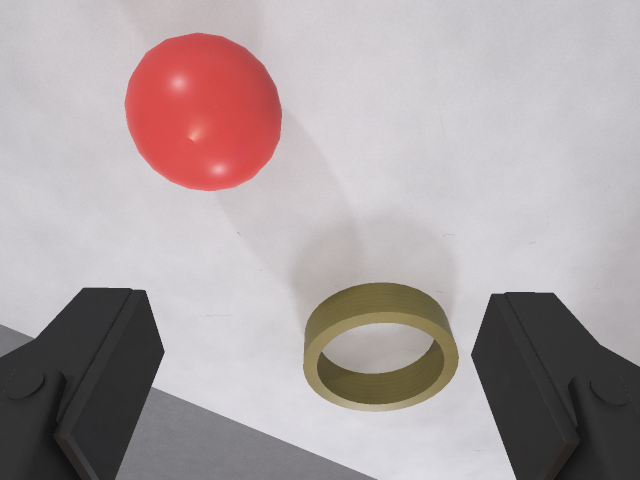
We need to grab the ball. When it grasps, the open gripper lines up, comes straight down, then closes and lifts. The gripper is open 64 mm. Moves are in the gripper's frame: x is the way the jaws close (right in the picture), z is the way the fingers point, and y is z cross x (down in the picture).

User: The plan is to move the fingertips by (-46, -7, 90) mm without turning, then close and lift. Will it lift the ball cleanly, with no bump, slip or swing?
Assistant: Yes
